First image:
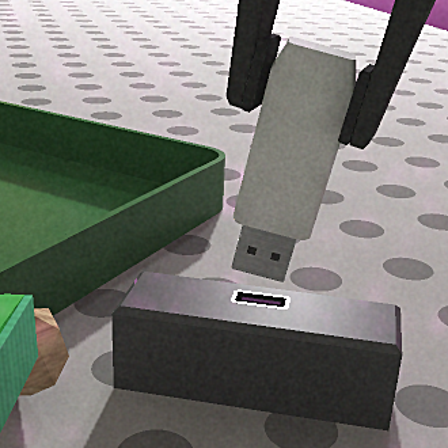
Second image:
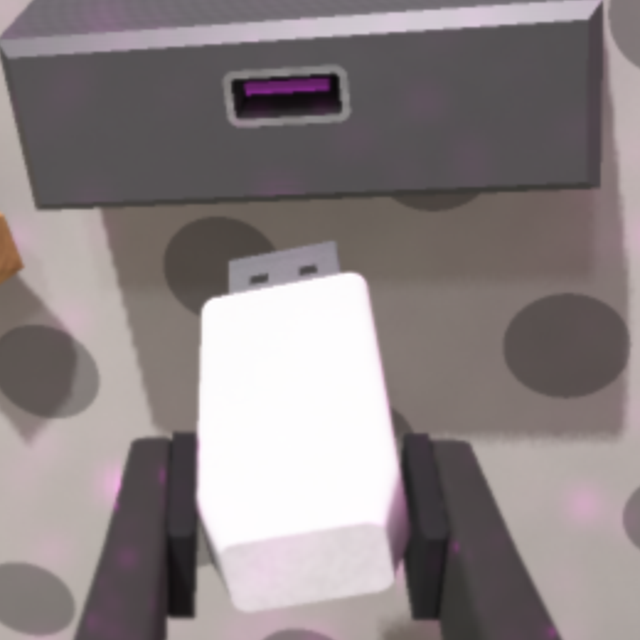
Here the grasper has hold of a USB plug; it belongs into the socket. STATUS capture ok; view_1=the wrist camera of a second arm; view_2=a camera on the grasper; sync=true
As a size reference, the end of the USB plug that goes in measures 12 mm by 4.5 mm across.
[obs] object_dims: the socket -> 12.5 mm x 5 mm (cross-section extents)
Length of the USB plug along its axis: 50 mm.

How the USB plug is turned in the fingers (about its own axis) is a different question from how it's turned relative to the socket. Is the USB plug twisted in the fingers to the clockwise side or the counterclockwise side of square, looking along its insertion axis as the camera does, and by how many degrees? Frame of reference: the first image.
the counterclockwise side, 12.7 degrees

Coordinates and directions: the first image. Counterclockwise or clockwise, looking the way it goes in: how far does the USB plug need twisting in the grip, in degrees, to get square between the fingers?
clockwise, 12.7 degrees

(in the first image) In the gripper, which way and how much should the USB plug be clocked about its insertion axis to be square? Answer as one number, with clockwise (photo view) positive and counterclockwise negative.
12.7°

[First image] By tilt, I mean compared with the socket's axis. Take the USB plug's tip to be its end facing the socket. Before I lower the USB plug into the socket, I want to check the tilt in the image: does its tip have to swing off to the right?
Yes

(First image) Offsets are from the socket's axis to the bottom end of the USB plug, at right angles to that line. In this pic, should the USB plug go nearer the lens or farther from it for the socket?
Farther

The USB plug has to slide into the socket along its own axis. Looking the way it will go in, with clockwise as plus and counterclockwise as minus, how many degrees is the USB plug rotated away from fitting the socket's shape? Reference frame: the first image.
-4.5°

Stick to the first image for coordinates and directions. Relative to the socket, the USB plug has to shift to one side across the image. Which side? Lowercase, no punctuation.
right

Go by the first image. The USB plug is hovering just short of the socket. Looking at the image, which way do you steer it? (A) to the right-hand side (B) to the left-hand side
A

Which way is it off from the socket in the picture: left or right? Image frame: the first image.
Left
